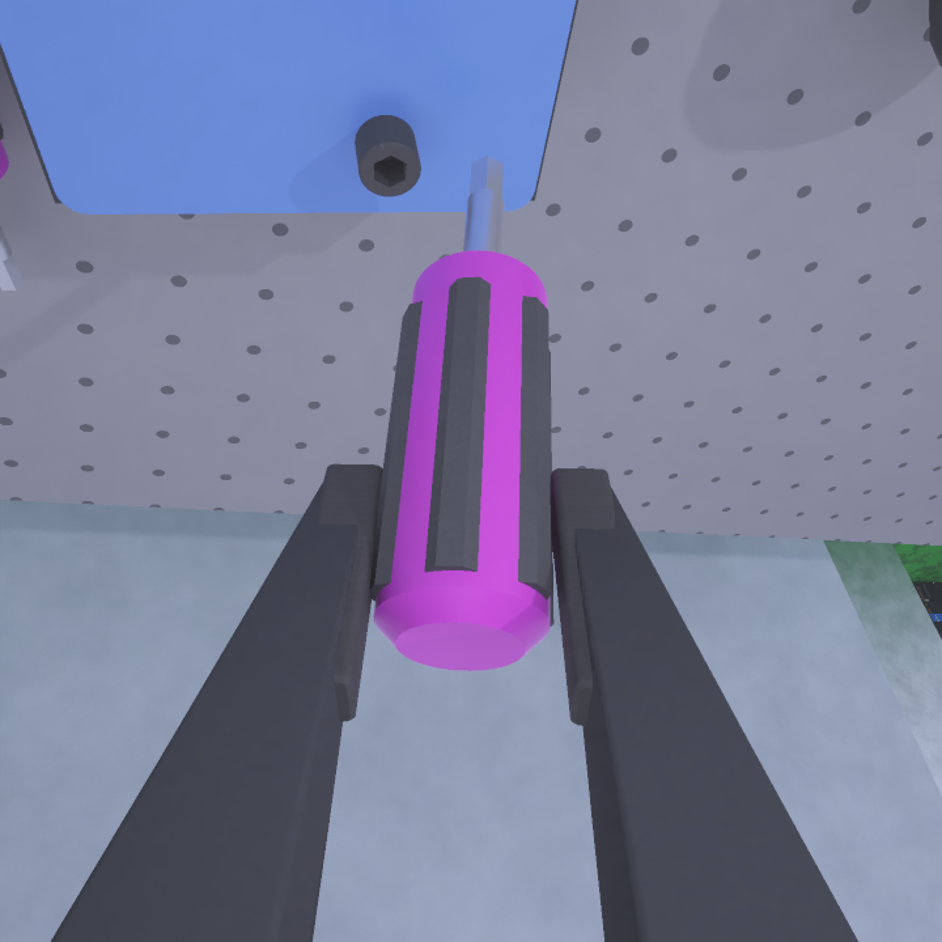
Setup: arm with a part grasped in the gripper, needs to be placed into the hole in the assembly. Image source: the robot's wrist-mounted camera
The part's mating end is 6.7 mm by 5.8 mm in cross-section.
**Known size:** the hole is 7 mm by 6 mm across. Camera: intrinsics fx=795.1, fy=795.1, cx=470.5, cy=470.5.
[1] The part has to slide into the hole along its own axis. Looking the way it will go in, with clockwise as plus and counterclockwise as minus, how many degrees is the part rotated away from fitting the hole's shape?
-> -6°

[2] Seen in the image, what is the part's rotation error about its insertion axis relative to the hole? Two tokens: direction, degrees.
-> anticlockwise 6

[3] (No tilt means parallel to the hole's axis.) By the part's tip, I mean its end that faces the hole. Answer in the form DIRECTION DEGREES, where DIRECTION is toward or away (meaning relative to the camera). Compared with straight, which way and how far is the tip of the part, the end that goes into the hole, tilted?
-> away 2

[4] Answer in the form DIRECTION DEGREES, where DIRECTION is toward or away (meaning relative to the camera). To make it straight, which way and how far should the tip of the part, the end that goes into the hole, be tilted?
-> toward 2

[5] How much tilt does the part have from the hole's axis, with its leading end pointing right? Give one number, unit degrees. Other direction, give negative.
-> 12

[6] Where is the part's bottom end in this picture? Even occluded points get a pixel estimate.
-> (487, 169)

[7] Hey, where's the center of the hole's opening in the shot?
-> (390, 171)

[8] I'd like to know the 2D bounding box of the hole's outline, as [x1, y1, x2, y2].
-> [374, 156, 406, 186]

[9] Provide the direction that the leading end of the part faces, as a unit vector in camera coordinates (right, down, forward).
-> [0.05, -0.83, 0.55]

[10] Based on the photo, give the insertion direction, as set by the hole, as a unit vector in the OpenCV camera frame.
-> [-0.16, -0.82, 0.54]

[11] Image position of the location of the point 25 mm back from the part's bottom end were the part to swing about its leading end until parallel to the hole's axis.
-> (513, 261)

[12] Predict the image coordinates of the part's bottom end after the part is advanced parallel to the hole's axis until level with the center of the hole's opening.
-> (483, 154)
